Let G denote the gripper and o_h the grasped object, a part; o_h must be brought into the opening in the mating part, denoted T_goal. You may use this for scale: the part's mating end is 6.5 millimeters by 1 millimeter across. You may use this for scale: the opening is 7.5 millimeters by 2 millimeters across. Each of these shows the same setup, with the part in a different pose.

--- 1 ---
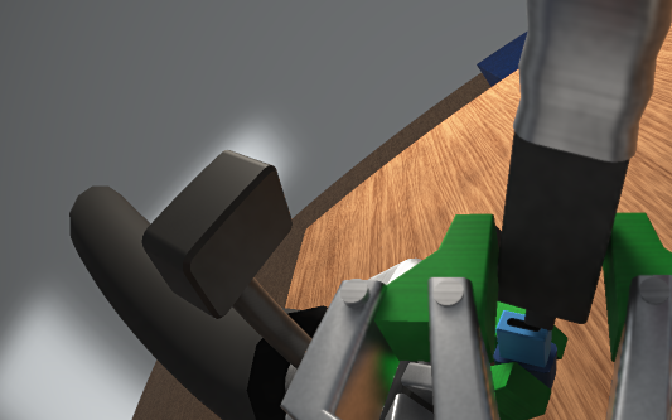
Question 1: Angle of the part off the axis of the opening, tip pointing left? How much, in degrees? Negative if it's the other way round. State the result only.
6.4
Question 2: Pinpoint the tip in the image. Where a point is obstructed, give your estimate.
[538, 325]

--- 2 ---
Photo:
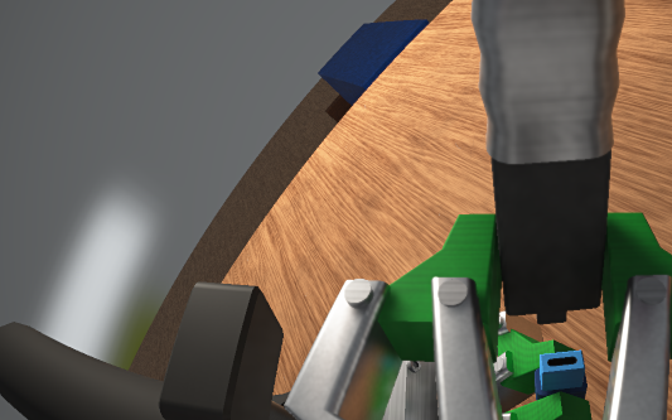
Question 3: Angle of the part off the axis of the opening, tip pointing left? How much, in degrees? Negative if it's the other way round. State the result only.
-1.2
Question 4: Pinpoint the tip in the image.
[551, 321]
